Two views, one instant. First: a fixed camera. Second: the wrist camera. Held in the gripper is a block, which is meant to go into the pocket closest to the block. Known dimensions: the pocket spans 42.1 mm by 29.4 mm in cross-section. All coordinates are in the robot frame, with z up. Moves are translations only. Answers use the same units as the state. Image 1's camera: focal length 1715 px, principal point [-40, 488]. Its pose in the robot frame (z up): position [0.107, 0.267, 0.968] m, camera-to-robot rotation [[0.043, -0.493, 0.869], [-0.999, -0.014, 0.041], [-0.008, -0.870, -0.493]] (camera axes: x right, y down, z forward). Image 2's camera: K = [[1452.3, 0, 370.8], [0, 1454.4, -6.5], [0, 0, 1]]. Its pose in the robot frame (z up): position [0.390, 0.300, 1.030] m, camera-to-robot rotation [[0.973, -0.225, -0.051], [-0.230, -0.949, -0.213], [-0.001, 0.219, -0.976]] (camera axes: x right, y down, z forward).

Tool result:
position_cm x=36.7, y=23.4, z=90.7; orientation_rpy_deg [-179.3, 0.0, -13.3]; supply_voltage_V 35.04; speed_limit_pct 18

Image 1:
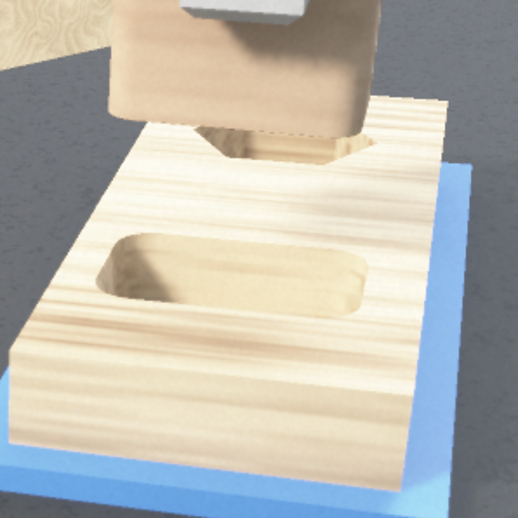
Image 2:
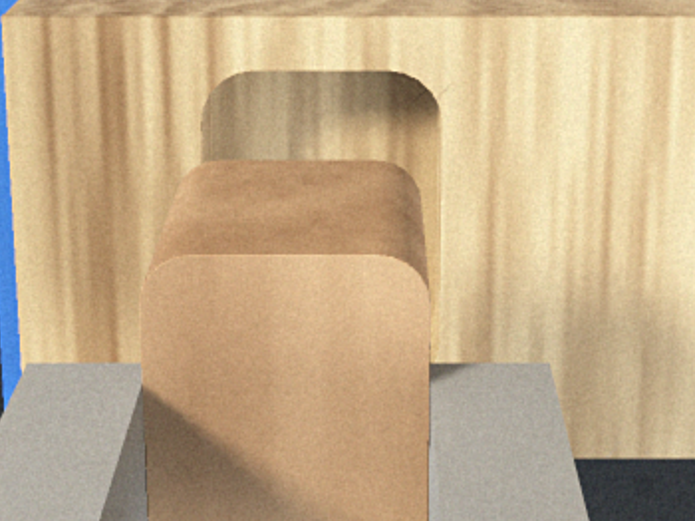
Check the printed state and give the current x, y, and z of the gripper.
x=36.7, y=23.4, z=90.7
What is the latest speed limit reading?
18%
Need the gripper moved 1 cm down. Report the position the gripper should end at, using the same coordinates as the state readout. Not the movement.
x=36.7, y=23.4, z=89.7
